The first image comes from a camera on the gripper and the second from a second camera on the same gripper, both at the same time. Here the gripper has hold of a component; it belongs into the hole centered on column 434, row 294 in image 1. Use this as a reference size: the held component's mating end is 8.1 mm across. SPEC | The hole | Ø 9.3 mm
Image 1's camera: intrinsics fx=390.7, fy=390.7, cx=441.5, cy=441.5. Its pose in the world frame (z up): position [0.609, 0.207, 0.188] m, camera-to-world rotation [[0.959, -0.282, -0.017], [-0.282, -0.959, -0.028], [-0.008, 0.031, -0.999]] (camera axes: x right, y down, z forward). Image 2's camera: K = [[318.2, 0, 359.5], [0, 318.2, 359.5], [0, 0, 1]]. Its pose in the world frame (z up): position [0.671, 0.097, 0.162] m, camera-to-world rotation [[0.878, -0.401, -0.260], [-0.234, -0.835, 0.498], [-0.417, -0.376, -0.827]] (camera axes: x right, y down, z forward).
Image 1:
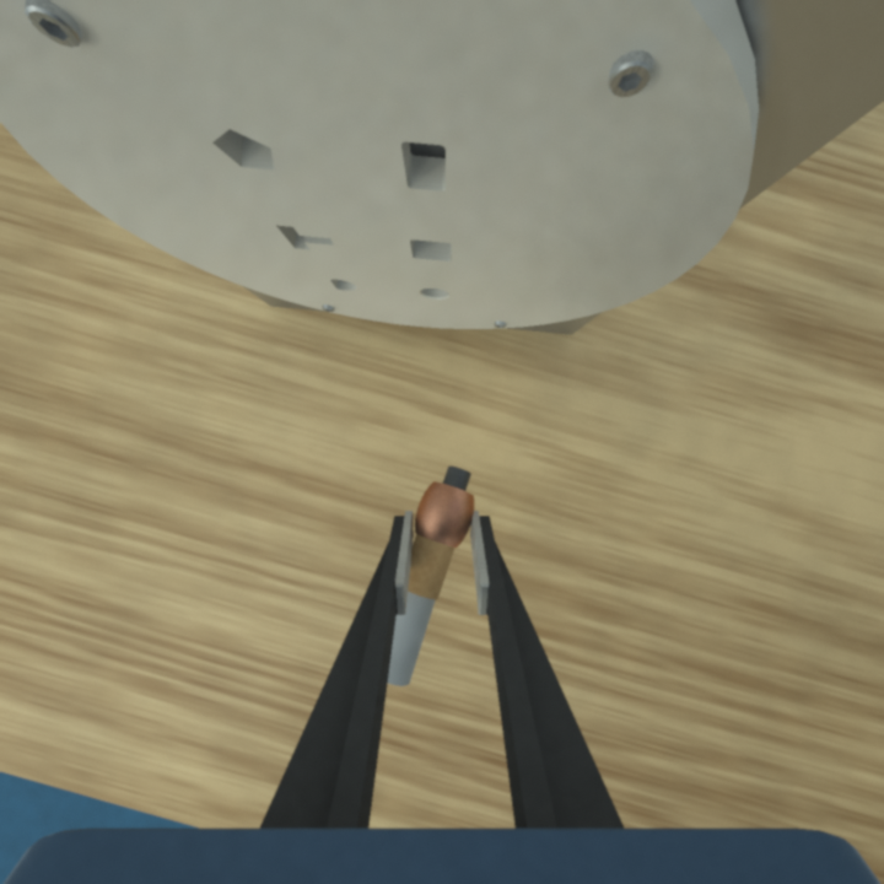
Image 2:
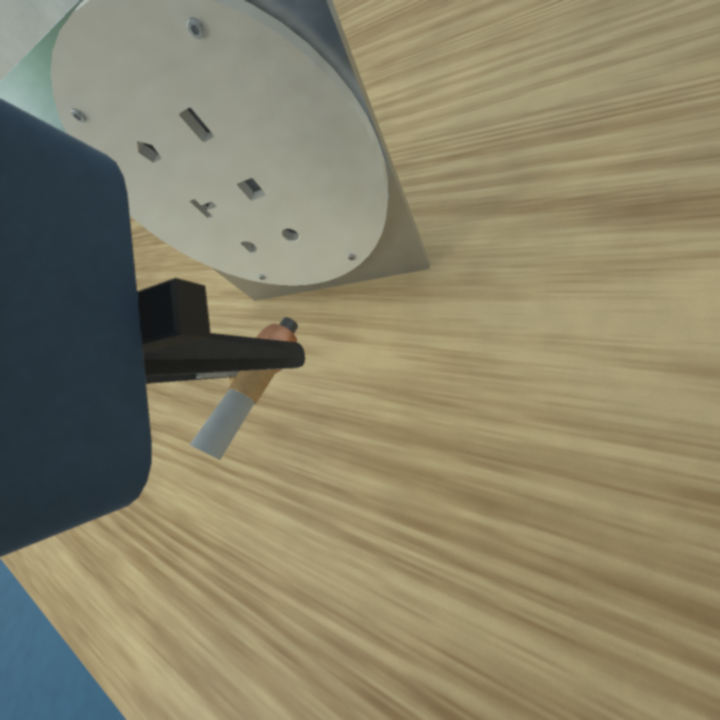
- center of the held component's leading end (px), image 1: [459, 469]
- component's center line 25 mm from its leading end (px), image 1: [434, 543]
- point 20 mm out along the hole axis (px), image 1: [428, 355]
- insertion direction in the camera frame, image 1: [0.10, -0.99, -0.03]
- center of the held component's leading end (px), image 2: [290, 322]
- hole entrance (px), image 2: [290, 235]
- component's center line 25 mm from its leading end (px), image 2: [262, 366]
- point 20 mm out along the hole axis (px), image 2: [283, 264]
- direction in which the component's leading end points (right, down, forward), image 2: [0.41, -0.81, 0.42]
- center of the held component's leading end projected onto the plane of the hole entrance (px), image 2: [311, 228]
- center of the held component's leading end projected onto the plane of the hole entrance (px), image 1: [476, 297]
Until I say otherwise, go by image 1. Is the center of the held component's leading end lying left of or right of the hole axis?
right
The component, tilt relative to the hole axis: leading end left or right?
right
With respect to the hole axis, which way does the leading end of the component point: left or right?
right
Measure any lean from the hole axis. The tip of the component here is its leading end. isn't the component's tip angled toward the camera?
no
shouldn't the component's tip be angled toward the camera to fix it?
yes
